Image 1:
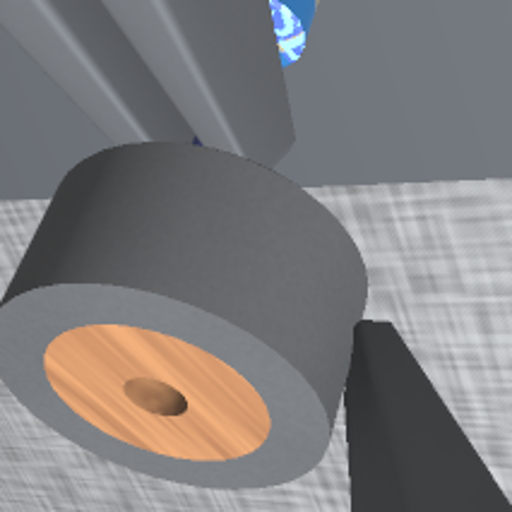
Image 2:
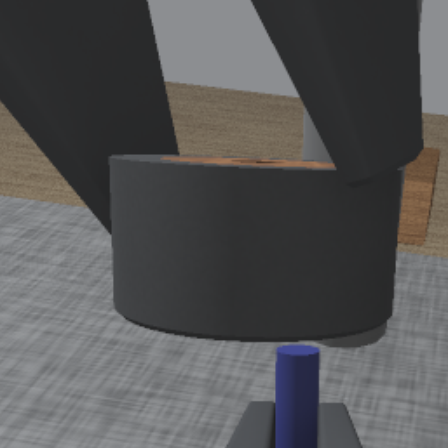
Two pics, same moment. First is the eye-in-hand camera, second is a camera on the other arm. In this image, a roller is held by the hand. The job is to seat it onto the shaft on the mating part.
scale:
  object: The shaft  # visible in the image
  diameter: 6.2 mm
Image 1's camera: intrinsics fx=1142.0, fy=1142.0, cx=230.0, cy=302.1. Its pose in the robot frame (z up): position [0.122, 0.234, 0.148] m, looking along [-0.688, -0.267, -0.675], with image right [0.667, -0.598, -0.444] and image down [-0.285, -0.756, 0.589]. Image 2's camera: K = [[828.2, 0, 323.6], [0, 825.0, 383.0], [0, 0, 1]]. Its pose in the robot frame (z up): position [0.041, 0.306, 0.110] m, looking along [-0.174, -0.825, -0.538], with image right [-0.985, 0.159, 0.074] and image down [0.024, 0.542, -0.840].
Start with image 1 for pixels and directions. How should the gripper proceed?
Shift the roller 4 mm to the left and 5 mm further from the camera. Then slide it straight on.
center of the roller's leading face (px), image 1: [208, 255]
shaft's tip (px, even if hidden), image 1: [184, 232]
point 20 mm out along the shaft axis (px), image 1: [135, 366]
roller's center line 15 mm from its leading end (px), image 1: [169, 359]
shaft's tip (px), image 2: [297, 349]
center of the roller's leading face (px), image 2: [255, 310]
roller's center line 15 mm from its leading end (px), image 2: [257, 200]
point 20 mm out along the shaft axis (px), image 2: [300, 205]
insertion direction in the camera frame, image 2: [-0.02, 0.96, 0.28]
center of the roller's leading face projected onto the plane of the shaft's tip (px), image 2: [255, 349]
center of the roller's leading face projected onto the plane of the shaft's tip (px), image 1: [221, 220]
